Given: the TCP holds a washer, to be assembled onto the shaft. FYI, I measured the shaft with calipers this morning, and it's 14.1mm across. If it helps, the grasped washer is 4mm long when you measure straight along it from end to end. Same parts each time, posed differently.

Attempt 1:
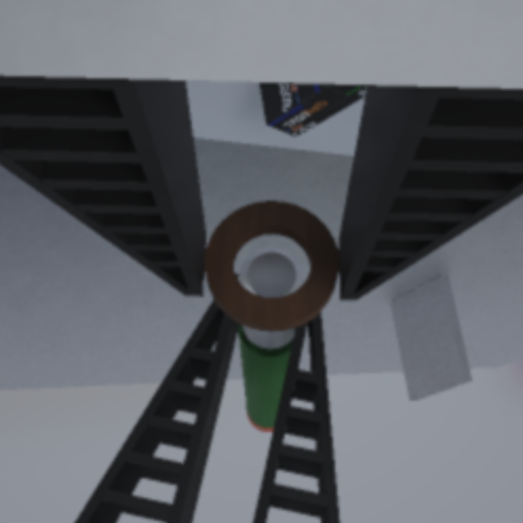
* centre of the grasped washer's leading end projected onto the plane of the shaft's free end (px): (271, 274)

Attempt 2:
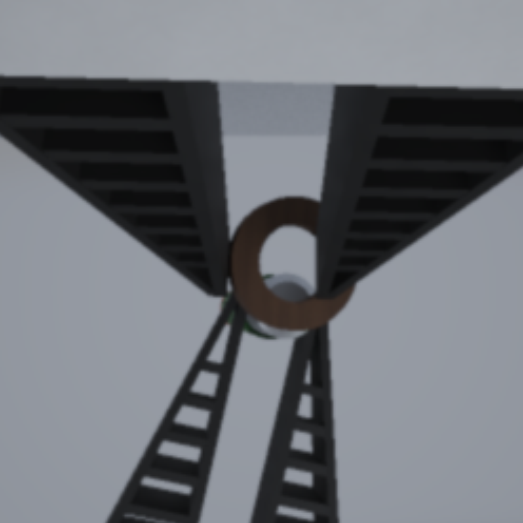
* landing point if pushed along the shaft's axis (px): (287, 265)

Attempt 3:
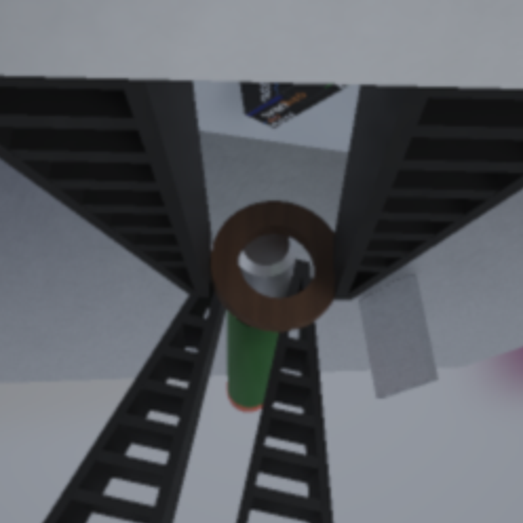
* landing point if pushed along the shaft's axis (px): (274, 276)

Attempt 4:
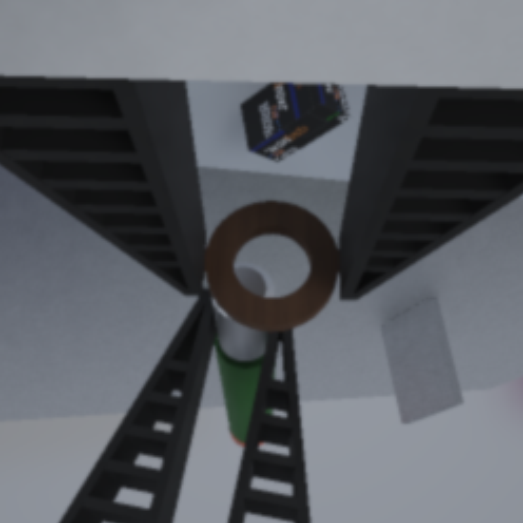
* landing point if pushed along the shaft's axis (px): (271, 290)

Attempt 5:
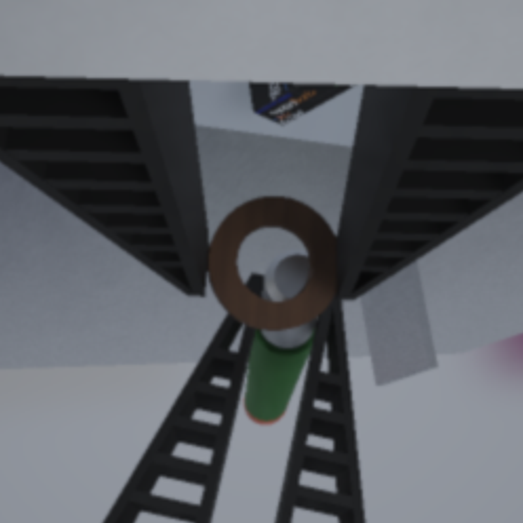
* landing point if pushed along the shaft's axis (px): (271, 271)

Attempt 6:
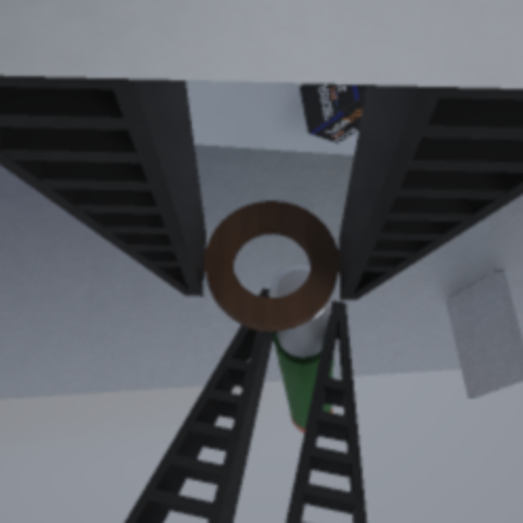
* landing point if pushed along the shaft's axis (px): (277, 297)

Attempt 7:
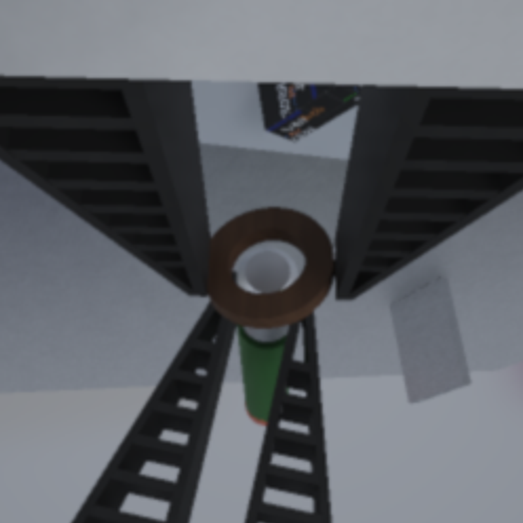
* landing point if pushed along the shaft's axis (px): (269, 297)

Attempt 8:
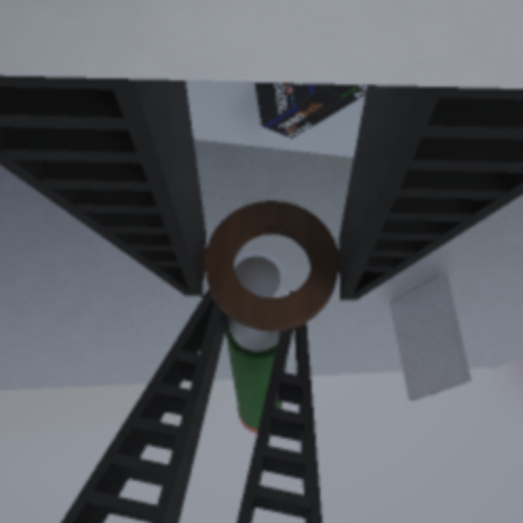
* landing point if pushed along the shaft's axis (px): (271, 278)
